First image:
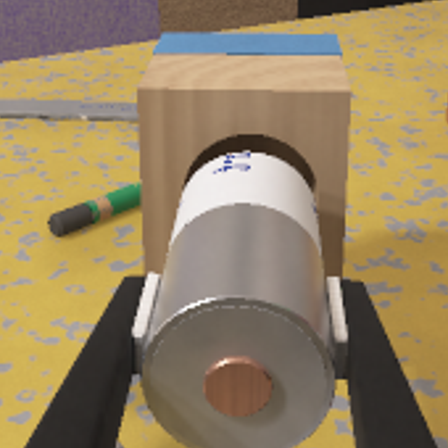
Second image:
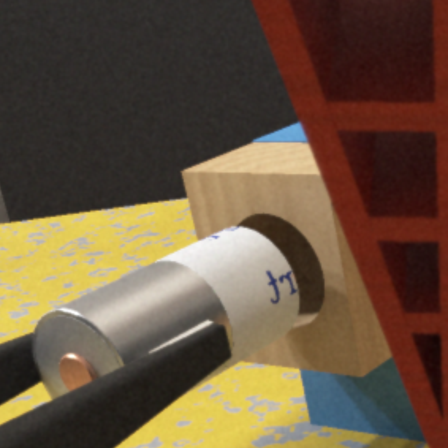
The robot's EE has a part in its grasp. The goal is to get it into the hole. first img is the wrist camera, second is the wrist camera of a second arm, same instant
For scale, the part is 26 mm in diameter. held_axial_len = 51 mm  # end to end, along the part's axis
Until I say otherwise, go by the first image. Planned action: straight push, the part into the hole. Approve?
Yes. It's lined up and straight, so push it straight in.
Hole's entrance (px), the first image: (250, 197)
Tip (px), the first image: (247, 215)
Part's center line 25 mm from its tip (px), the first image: (243, 284)
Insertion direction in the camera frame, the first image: [0.04, -0.32, 0.95]
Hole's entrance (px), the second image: (276, 271)
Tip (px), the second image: (252, 284)
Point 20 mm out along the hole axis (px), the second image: (216, 303)
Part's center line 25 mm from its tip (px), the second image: (173, 326)
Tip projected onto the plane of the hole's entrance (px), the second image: (275, 272)
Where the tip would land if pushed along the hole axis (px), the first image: (248, 197)
